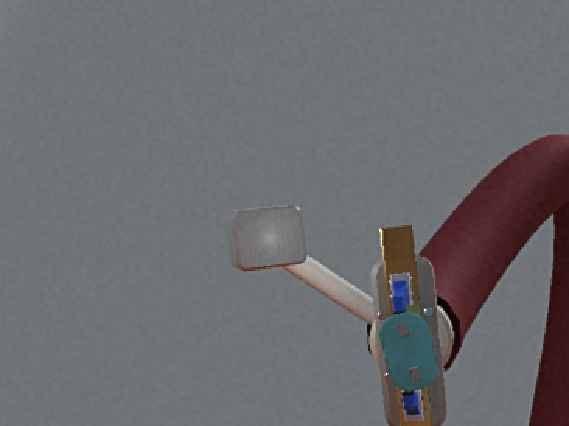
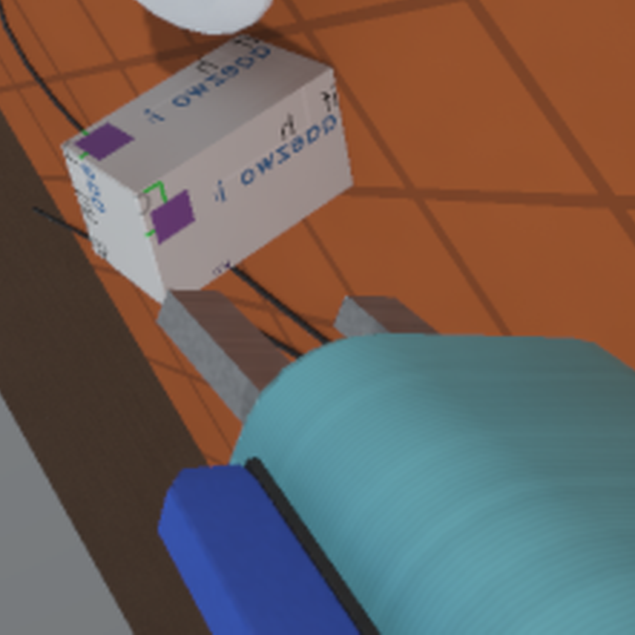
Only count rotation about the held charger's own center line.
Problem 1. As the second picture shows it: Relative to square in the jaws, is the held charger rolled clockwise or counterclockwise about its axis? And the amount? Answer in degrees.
Clockwise, 10 deg
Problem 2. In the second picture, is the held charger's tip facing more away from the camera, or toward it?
Away
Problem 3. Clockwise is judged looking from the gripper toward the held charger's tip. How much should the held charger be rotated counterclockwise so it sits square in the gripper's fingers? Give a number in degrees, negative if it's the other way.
+10
